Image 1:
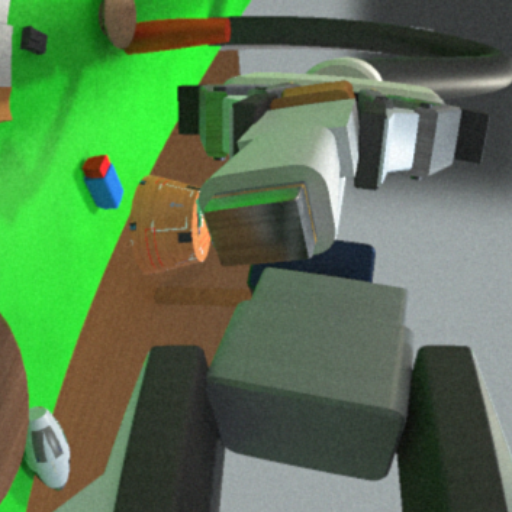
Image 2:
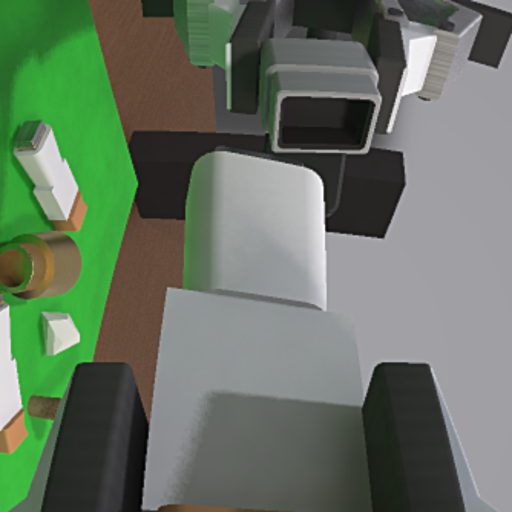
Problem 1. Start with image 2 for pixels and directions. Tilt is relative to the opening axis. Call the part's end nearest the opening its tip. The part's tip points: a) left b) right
b
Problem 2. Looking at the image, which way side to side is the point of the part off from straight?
Right
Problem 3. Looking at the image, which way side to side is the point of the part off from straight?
Right
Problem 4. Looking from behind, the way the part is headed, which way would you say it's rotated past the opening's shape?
Clockwise.
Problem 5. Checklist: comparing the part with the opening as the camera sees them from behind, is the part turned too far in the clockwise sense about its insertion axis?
Yes
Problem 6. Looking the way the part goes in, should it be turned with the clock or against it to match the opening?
Against it
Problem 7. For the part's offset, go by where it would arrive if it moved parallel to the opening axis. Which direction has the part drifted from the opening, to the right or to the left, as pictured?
It has drifted to the left.
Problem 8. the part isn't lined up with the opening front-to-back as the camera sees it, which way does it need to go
forward, toward the camera
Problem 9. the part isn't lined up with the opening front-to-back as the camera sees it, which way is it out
back, away from the camera
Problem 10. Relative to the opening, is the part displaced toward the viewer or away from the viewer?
Away from the viewer
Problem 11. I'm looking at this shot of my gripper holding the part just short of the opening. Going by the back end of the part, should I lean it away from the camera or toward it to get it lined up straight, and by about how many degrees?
Away from the camera, 8°
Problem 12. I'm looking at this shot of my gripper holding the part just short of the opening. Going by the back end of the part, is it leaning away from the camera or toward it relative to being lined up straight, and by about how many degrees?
Toward the camera, 8°
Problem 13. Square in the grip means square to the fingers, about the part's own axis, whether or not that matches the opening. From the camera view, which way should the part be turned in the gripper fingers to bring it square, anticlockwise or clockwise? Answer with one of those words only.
anticlockwise
